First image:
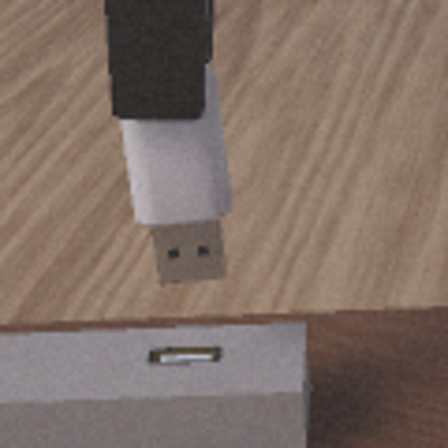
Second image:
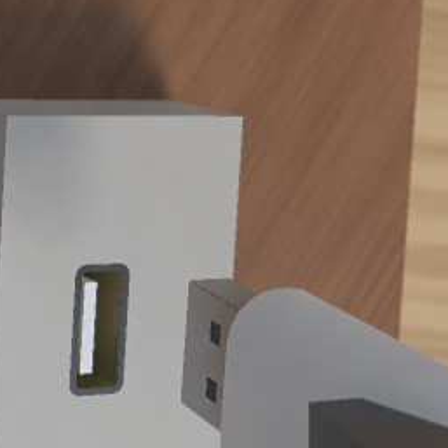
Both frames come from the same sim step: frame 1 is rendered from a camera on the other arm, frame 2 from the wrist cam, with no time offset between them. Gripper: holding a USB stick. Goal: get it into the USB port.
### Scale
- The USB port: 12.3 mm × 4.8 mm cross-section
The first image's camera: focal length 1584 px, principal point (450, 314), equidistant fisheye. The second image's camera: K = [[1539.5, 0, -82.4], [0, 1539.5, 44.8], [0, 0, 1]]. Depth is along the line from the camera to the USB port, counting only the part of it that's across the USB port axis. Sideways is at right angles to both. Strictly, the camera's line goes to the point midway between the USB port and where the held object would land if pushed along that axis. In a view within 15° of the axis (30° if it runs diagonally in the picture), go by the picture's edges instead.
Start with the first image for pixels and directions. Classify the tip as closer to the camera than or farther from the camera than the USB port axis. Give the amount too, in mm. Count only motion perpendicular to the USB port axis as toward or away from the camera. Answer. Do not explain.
2.5 mm closer
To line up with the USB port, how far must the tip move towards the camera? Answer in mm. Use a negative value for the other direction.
-2.5
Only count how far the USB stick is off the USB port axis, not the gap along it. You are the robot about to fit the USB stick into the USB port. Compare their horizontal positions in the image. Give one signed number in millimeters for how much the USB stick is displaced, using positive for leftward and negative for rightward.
-2.9 mm
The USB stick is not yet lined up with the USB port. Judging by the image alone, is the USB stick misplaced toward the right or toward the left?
Toward the right
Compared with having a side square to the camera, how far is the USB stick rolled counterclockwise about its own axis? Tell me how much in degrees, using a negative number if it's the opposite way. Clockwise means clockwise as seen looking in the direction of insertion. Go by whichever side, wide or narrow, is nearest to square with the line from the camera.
-7
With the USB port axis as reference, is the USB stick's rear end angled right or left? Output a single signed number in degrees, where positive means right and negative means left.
-3
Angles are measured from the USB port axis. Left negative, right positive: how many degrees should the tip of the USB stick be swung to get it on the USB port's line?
-3°
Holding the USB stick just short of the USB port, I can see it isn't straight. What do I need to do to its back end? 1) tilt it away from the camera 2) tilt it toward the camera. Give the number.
2
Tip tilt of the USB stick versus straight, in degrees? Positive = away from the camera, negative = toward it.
-3°
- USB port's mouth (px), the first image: (185, 355)
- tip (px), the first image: (193, 277)
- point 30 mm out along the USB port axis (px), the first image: (170, 205)
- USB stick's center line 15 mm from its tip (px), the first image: (182, 198)
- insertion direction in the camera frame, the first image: [0.02, 0.90, 0.44]
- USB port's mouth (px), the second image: (99, 329)
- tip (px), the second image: (204, 340)
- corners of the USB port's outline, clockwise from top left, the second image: (82, 272), (123, 270), (116, 386), (75, 389)
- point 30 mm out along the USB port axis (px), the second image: (264, 418)
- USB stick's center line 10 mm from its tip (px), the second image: (260, 376)
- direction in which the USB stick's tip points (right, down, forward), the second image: [-0.31, -0.14, 0.94]
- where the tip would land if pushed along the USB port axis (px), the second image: (119, 298)
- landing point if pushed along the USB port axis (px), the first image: (201, 359)
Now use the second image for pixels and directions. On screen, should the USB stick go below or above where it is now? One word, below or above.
below
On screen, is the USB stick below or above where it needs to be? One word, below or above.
above
